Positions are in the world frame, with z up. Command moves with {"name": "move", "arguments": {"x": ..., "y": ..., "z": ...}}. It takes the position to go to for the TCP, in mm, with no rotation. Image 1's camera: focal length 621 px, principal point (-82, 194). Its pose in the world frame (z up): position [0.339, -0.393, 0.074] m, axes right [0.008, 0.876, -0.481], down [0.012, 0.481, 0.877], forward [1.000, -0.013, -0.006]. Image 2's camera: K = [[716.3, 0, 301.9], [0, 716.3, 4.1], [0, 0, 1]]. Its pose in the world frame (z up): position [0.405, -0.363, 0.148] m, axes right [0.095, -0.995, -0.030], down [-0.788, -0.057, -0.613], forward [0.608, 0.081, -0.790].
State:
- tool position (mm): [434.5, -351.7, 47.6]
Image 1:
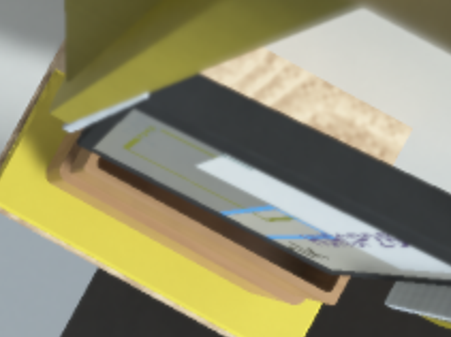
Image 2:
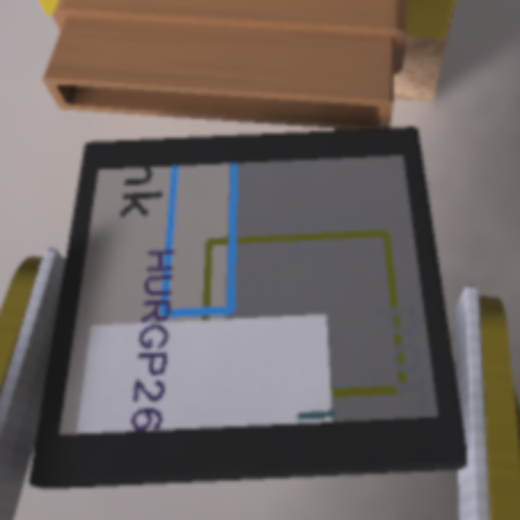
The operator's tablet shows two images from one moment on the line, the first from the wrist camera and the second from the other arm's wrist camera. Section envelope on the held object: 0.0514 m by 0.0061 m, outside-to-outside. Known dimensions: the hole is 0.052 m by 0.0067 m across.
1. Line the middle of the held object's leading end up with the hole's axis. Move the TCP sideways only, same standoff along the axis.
{"name": "move", "arguments": {"x": 434.5, "y": -345.4, "z": 48.8}}
